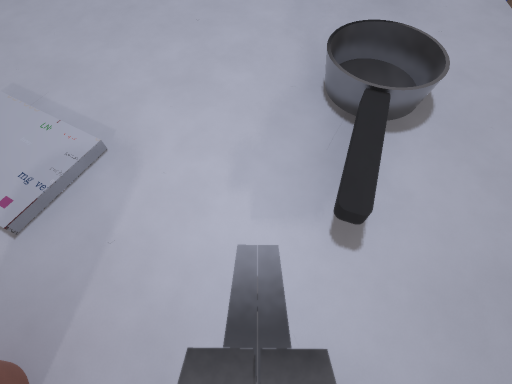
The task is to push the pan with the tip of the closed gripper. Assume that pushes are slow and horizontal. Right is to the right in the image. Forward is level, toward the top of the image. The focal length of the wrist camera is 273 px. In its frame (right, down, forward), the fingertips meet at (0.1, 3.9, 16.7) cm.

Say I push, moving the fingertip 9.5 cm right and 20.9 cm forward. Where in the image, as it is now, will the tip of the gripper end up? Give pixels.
(351, 52)

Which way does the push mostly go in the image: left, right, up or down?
up

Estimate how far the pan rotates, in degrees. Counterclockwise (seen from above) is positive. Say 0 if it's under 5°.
-38
